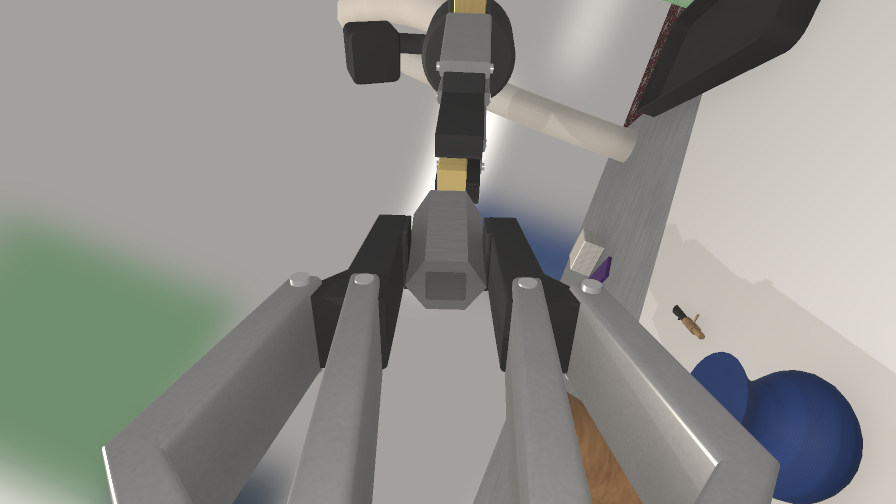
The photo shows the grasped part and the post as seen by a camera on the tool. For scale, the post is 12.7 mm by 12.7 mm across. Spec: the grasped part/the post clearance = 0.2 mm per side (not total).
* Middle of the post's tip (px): (451, 183)
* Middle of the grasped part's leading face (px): (447, 214)
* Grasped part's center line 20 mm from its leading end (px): (446, 250)
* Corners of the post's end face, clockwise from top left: (437, 169), (466, 171), (465, 195), (436, 194)
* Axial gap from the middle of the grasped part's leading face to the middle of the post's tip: 28.5 mm
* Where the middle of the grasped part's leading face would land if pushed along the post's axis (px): (452, 173)
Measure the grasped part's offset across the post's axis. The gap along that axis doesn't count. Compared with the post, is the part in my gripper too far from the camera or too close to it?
It's too close to the camera.
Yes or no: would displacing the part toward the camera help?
No
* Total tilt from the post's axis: 3 degrees
